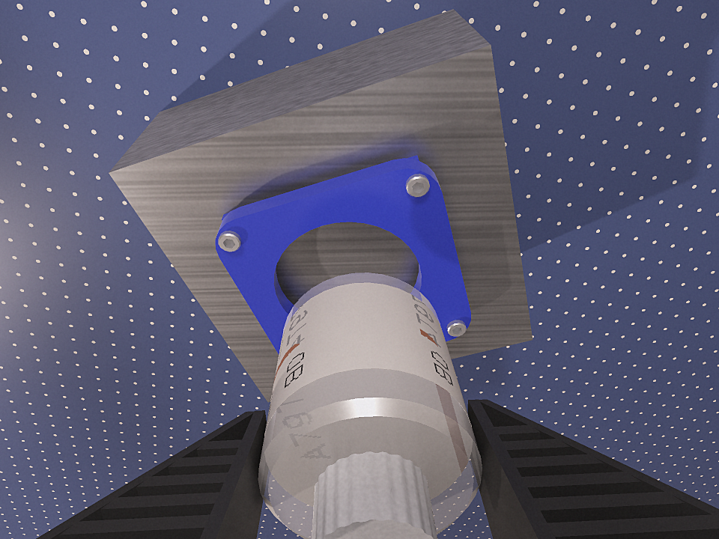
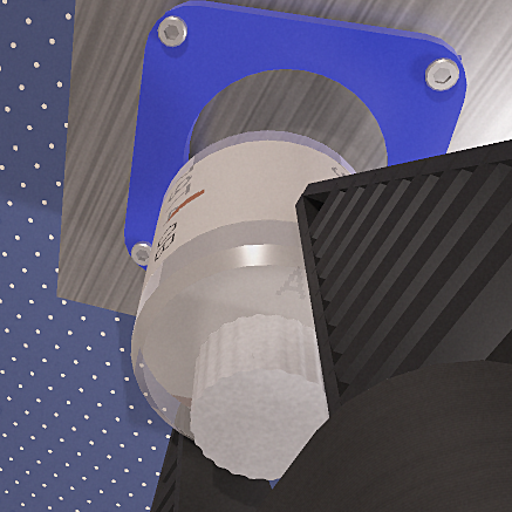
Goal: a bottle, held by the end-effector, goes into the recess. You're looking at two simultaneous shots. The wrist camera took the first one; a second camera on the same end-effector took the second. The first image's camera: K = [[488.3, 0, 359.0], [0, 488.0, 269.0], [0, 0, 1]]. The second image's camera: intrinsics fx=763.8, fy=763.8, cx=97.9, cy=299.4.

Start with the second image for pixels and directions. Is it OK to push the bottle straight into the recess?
Not yet. Tilt the bottle's tail end 8° left, pivoting on its leading end. Move the bottle 3.2 mm to the near side. Then push it straight in.
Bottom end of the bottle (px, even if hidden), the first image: [362, 336]
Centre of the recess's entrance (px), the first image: [348, 284]
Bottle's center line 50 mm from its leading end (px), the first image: [373, 518]
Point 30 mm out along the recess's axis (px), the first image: [350, 363]
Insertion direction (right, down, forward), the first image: [-0.03, -0.60, 0.80]
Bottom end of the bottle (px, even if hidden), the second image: [262, 224]
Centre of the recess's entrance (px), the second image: [281, 170]
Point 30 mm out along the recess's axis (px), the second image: [262, 228]
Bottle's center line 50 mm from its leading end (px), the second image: [264, 393]
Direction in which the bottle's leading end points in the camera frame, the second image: [0.17, -0.55, 0.82]
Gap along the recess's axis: 21.6 mm
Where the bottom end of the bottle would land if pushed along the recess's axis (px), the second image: [275, 183]
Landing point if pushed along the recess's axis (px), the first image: [359, 283]
